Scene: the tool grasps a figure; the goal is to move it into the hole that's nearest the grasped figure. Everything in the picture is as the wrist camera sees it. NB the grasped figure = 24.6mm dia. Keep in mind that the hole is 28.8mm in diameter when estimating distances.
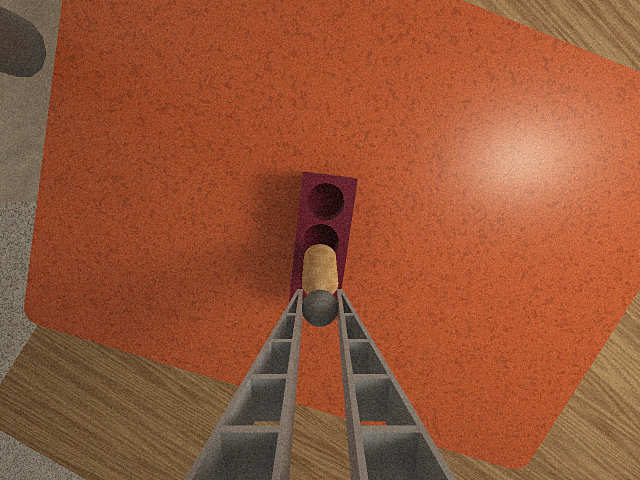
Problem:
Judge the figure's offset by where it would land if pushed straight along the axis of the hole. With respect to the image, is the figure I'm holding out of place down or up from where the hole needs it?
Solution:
down

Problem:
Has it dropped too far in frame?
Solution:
Yes

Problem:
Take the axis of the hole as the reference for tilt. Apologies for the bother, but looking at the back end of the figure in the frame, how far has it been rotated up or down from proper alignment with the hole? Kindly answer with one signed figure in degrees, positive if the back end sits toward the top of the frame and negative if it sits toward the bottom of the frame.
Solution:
-16°
